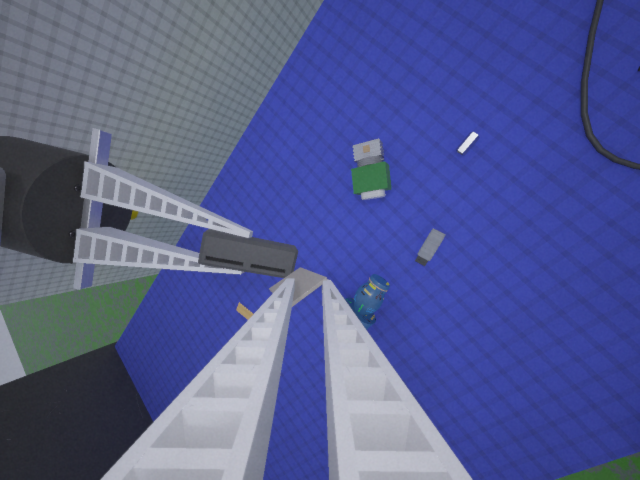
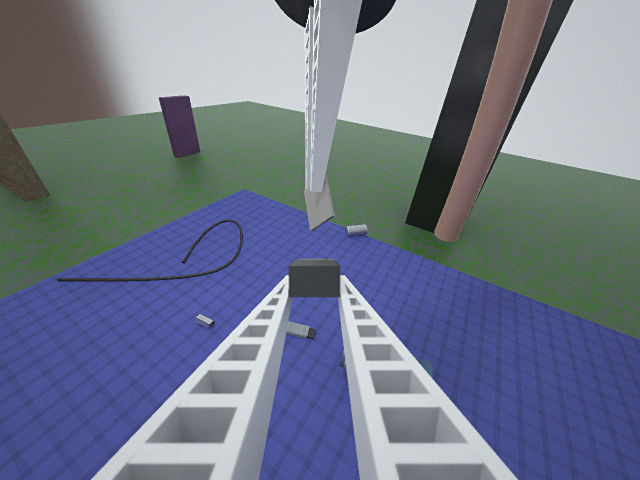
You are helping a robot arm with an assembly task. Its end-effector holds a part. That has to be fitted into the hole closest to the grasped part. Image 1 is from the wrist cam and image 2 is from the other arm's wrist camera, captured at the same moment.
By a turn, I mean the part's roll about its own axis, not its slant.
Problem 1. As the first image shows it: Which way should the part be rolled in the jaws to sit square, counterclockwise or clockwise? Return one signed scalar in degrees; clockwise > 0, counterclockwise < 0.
29
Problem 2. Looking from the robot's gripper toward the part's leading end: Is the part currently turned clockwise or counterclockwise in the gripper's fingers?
counterclockwise
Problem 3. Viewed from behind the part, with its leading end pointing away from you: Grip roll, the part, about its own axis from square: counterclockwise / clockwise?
counterclockwise
